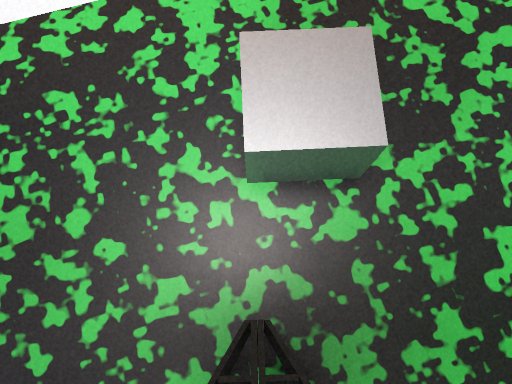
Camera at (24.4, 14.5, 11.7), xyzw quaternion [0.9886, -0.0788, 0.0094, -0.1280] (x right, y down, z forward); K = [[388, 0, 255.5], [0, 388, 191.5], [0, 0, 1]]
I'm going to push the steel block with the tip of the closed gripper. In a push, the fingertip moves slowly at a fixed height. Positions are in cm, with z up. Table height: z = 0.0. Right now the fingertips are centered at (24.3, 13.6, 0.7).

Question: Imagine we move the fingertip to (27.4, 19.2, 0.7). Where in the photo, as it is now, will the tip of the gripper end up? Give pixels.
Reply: (327, 122)

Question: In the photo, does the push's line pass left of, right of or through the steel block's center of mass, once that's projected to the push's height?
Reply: Right of it

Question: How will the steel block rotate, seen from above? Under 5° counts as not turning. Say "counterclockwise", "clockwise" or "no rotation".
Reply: counterclockwise
